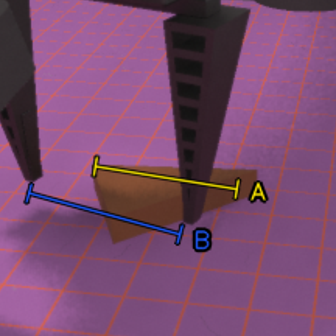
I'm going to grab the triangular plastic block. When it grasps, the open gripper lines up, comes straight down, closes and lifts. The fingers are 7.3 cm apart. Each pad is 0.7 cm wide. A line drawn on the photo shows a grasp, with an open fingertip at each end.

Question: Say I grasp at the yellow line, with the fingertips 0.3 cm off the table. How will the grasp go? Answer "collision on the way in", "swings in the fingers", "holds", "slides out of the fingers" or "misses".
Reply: collision on the way in
